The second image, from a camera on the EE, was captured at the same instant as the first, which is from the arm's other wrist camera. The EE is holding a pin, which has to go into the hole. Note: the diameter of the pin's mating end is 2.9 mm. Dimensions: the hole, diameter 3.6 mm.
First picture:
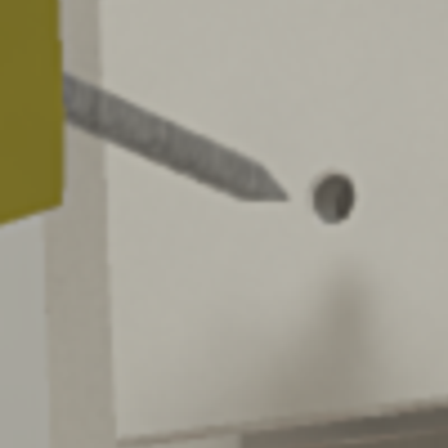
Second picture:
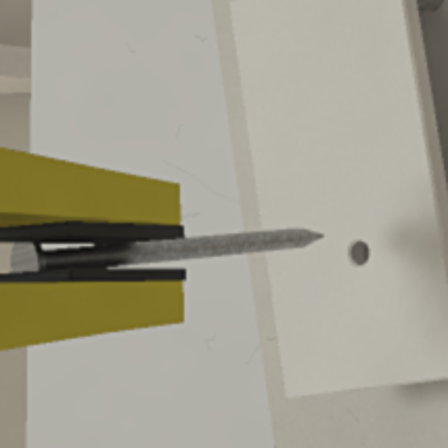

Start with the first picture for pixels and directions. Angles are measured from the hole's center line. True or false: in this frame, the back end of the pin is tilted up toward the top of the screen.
True
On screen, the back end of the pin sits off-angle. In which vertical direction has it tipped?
Up
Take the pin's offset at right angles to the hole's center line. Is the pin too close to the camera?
Yes.
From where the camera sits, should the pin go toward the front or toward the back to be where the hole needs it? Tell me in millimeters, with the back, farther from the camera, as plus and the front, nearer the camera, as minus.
+2.9 mm
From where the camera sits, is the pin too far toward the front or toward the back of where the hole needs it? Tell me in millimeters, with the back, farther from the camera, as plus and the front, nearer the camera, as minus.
-2.9 mm
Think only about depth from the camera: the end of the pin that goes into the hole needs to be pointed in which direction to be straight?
Away from the camera
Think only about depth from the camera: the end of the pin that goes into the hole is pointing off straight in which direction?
Toward the camera
